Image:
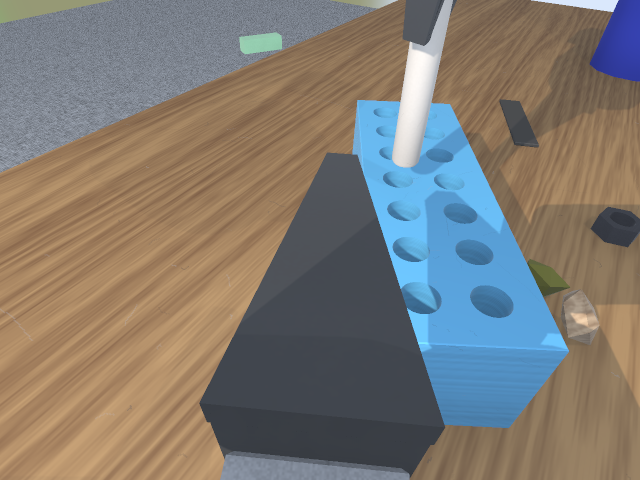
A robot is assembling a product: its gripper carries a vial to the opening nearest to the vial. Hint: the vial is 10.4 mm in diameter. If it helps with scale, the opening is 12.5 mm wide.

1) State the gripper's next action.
Tilt the vial's top 2 degrees away from the viewer, pivoting on its tip. Shift the vial 1 mm to the left and 4 mm away from the viewer. Then slide it straight in.

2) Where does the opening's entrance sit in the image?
(397, 179)

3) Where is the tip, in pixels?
(405, 160)

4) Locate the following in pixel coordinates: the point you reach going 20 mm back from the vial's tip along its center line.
(413, 112)

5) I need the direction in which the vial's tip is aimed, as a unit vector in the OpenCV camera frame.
[-0.01, 0.72, 0.69]

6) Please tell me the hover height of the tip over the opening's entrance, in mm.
11

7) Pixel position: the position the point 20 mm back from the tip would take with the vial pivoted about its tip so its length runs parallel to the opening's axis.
(414, 111)

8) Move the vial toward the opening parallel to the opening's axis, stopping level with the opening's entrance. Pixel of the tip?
(400, 185)

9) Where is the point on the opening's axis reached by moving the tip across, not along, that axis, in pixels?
(402, 155)
